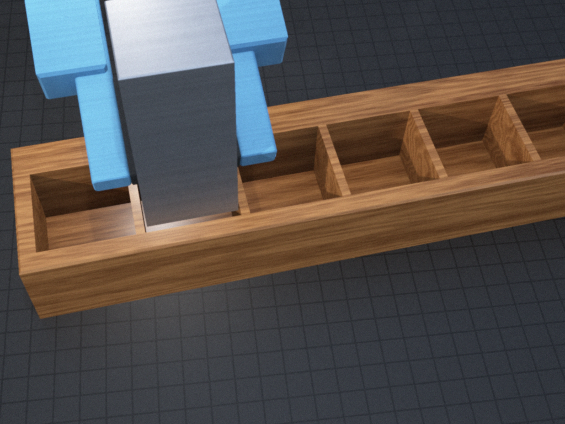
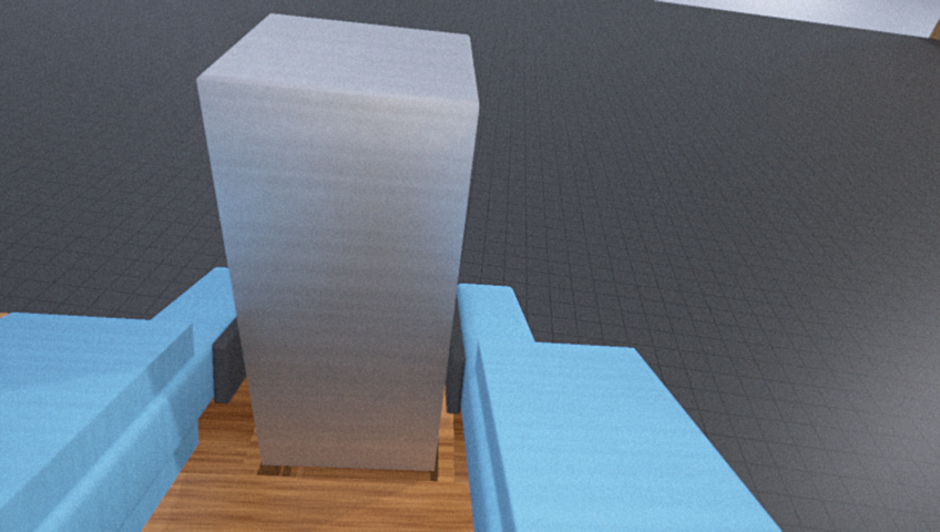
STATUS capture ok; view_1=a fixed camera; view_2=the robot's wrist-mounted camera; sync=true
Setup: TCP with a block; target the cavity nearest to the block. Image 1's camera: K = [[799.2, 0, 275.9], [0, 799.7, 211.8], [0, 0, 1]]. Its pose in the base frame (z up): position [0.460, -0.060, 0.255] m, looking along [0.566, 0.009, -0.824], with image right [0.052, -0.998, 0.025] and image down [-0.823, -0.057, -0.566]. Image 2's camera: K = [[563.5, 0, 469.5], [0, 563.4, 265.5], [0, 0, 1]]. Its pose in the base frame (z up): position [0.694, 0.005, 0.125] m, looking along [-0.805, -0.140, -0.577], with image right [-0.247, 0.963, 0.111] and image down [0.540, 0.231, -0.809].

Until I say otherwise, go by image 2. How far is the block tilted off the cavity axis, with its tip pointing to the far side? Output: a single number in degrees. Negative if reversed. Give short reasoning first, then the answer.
Tip at (359, 403)
50 mm back along its center line: (358, 183)
If it were straight, that would be at (358, 183)
The difference has a component of 0.0 px to the far side
At about 3.09 px/mm, that's 0.0 / 3.09 = 0.0 mm
Its top leans asin(0.0 / 50) = 0° that way
Final answer: 0

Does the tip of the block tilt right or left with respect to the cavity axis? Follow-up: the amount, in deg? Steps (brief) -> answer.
Tip at (359, 403)
50 mm back along its center line: (358, 183)
If it were straight, that would be at (358, 183)
The difference has a component of 0.0 px right
At about 6.68 px/mm, that's 0.0 / 6.68 = 0.0 mm
Its top leans asin(0.0 / 50) = 0° that way
Final answer: 0°

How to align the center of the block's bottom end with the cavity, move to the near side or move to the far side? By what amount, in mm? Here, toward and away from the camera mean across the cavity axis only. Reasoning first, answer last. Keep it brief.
Image 2: tip at (359, 403), cavity at (359, 407)
Image 1: tip at (185, 182), cavity at (185, 185)
Let g be the gap along the axis, d the offset away from image 2's camera, and s the offset to the right in image 2
s ≈ 0.0 mm
In image 2 it looks 1.0 mm out along the axis: 0.64 g + 0.76 d = 1.0
In image 1 it looks 0.9 mm out along the axis: 0.6 g - 0.79 d - 0.16 s = 0.9
Solving: g = 1.5 mm, d = 0.0 mm
Final answer: 0.0 mm

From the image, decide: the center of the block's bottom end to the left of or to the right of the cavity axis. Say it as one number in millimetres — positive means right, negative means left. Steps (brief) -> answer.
Tip at (359, 403), cavity at (359, 407)
Gap along the axis ≈ 1.5 mm
Pushed straight in, it lands at (359, 407)
Its miss has a component of 0.0 px left
Scale that way ≈ 4.97 px/mm
Offset = 0.0 / 4.97 = 0.0 mm
Final answer: 0.0

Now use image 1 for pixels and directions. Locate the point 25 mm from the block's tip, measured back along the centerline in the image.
(179, 135)

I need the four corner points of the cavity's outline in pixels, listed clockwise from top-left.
(132, 157), (222, 141), (241, 215), (145, 232)

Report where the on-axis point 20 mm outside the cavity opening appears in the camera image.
(181, 148)

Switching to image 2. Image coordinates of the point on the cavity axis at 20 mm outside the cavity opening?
(359, 336)

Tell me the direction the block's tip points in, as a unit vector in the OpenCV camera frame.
[-0.11, 0.81, 0.58]

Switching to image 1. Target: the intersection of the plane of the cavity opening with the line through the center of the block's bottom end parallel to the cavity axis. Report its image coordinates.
(185, 185)
